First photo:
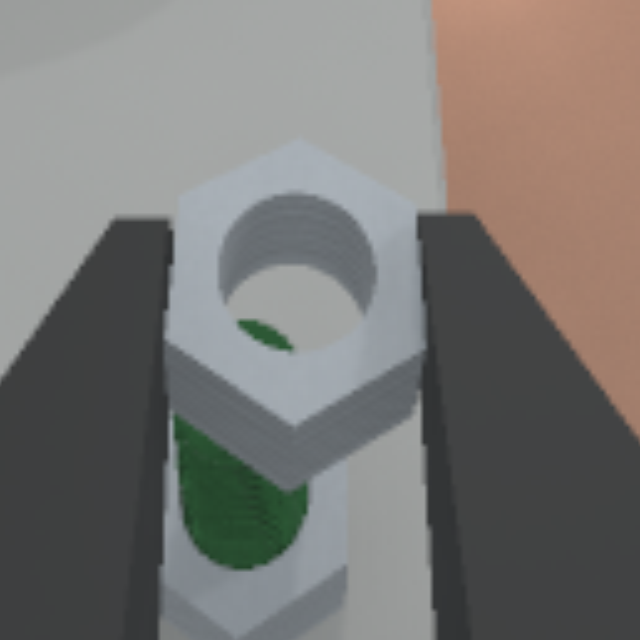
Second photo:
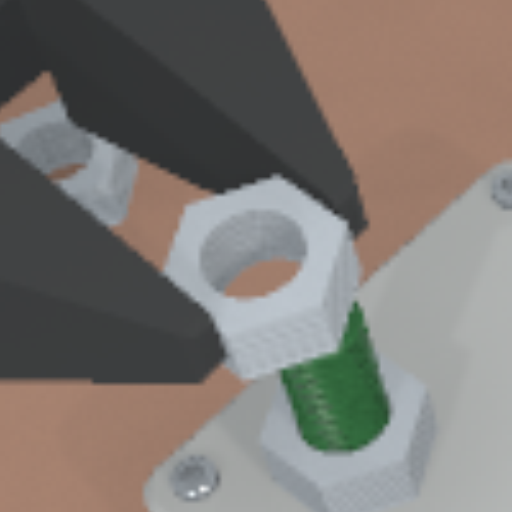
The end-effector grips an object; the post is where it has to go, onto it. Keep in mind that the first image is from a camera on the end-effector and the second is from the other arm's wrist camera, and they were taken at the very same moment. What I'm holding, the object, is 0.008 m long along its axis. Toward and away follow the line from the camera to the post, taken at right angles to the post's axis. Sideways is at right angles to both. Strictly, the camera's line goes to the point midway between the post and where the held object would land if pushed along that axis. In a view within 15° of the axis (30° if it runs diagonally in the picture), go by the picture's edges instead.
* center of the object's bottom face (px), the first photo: [291, 339]
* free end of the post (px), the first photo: [238, 387]
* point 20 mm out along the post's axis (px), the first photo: [229, 232]
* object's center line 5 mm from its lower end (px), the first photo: [294, 298]
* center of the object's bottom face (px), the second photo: [271, 302]
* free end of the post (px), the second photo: [313, 320]
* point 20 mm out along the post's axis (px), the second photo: [273, 195]
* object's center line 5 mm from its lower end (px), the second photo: [260, 274]
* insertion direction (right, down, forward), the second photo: [0.05, 0.61, 0.79]
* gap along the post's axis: 7.1 mm
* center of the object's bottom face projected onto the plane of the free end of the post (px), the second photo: [286, 344]
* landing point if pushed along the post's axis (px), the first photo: [291, 389]
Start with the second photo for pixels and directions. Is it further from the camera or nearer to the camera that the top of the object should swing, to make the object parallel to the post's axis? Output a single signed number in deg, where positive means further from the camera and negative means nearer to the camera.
+3
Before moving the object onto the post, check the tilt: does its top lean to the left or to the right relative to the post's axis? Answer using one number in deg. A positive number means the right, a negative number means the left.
-1
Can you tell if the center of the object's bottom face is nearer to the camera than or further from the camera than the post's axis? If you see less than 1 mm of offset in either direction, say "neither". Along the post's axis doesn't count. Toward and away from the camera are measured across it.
nearer
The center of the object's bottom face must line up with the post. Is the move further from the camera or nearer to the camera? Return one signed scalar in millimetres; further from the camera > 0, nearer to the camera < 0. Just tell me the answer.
+1.8
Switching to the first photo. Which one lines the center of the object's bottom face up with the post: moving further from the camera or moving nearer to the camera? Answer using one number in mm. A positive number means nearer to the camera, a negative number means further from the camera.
-0.4
